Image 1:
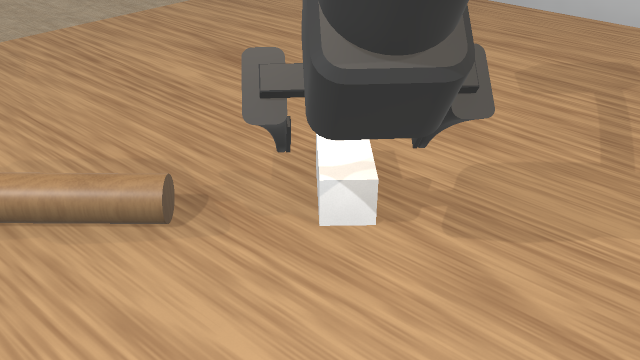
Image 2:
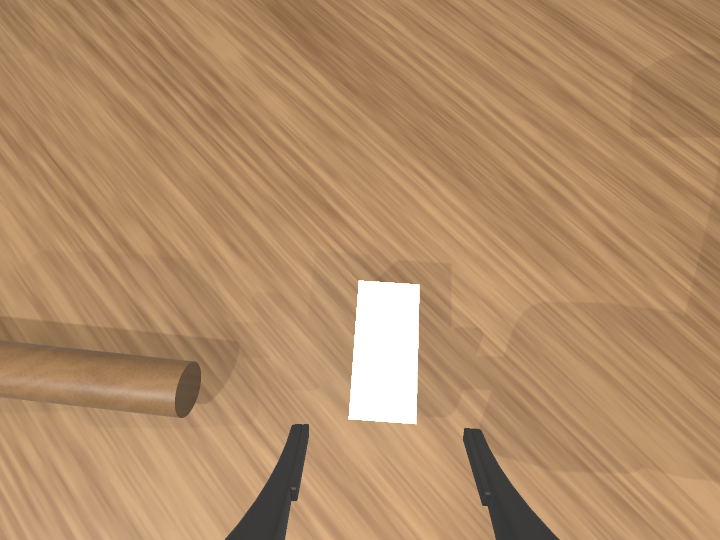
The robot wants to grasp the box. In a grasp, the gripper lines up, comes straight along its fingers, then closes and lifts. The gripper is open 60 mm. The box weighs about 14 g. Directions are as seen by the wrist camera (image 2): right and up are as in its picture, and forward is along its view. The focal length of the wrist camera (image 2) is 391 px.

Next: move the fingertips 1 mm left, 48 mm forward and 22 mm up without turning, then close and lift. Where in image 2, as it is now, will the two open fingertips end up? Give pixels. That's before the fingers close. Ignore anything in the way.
[319, 348] and [437, 350]

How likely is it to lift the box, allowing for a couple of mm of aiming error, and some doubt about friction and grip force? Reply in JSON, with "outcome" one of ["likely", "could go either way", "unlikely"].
{"outcome": "likely"}

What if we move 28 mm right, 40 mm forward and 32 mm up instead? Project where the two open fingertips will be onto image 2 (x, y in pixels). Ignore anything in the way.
[377, 330] and [499, 333]
